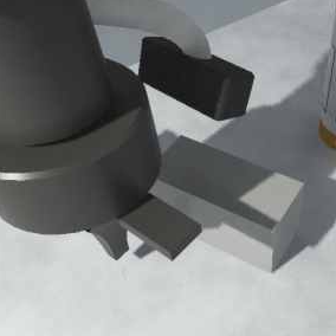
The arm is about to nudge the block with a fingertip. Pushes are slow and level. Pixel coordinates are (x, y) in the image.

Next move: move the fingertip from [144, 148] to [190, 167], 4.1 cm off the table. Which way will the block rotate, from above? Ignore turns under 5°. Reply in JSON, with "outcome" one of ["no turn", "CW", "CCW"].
{"outcome": "no turn"}
